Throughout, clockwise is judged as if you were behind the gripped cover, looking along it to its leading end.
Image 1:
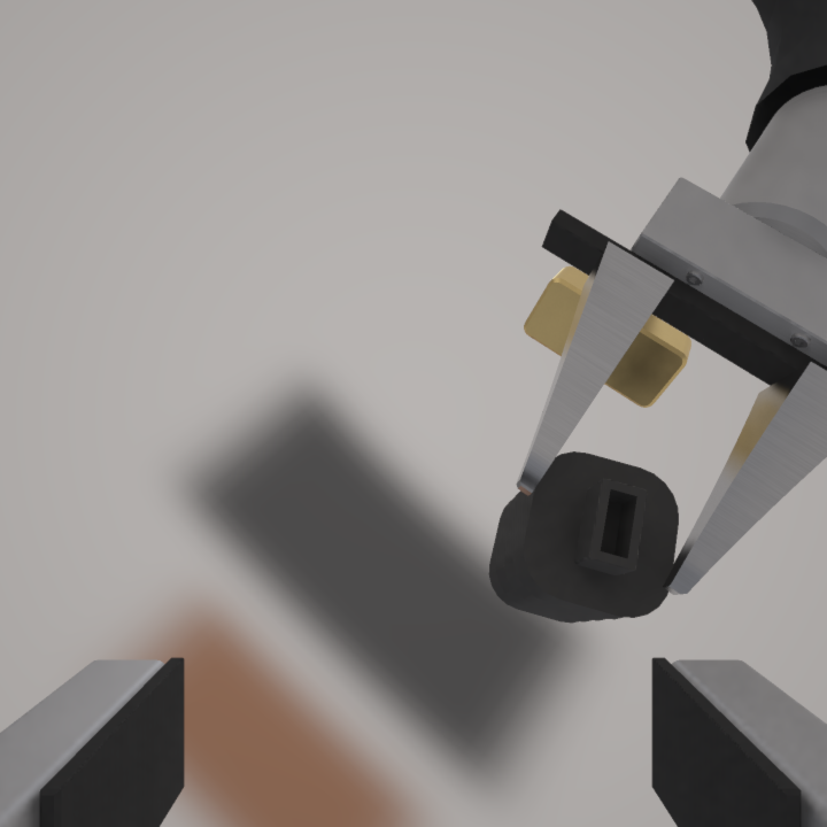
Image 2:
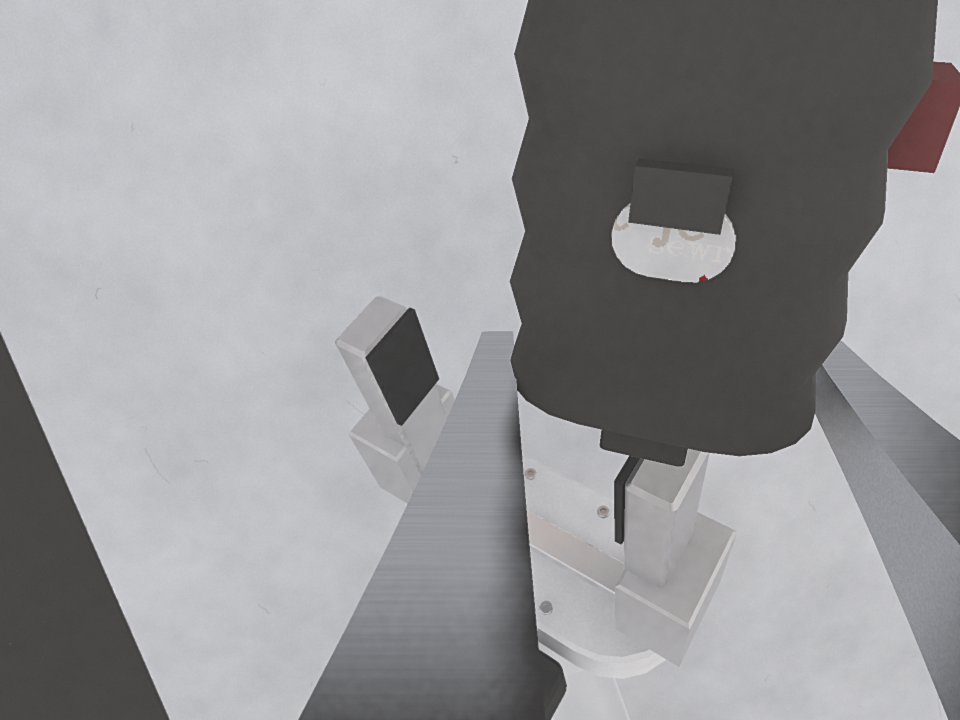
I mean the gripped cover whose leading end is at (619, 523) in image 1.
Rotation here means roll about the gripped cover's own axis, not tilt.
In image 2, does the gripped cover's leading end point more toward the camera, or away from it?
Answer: away

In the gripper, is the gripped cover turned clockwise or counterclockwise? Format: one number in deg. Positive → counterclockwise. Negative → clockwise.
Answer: -20

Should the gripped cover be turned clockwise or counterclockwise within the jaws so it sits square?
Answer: counterclockwise
